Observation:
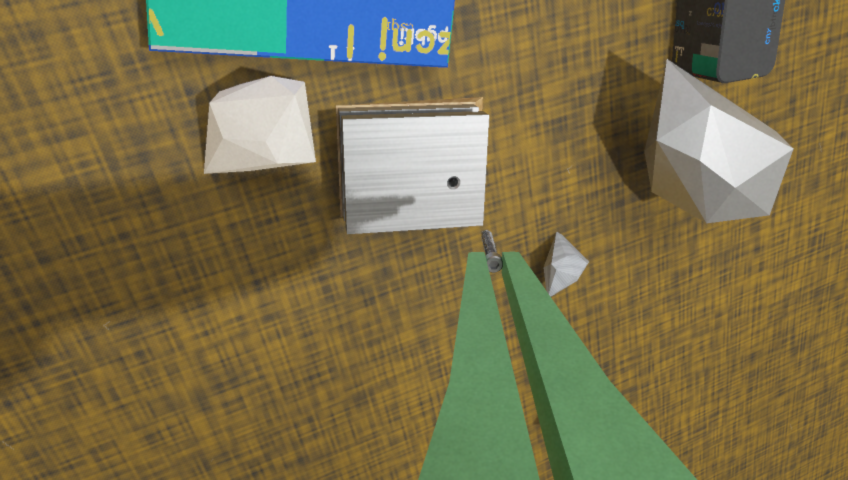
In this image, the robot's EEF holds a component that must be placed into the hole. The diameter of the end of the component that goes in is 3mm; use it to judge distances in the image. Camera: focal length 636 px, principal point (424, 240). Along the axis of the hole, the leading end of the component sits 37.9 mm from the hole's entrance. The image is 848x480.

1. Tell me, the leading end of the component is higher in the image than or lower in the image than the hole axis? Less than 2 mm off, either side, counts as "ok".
lower
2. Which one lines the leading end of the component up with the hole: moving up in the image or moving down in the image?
up
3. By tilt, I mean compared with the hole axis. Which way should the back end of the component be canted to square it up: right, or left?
It should be canted right.
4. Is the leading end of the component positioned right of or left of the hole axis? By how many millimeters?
left, 0.1 mm
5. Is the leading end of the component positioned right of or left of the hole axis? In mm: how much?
left, 0.1 mm
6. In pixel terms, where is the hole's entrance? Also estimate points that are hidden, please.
(453, 182)
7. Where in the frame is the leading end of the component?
(486, 234)
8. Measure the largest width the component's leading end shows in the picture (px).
11 px
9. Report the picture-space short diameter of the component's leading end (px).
10 px
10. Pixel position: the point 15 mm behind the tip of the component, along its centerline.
(492, 257)
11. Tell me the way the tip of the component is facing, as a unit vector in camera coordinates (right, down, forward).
[-0.01, -0.39, 0.92]
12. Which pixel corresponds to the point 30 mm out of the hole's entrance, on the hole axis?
(479, 215)
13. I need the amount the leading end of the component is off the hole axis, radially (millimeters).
2.7 mm
